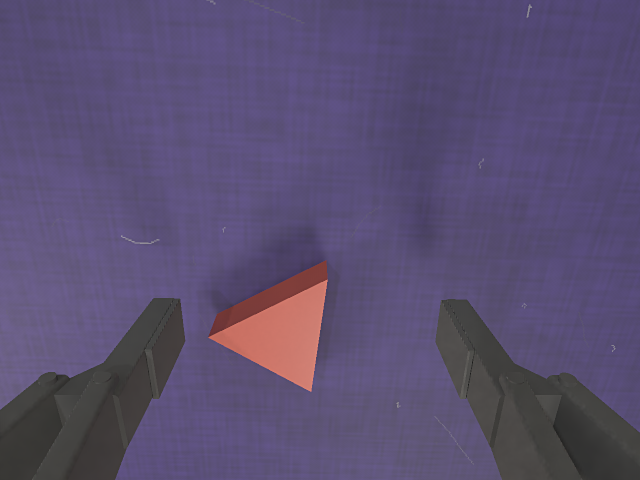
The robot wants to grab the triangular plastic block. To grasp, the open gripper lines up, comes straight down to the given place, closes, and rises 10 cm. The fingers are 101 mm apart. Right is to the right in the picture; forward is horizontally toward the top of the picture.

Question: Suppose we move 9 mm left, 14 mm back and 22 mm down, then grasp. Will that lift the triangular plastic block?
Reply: Yes

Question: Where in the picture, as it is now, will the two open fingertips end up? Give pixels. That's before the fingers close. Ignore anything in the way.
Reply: (178, 320) and (401, 320)

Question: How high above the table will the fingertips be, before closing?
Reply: 7 mm
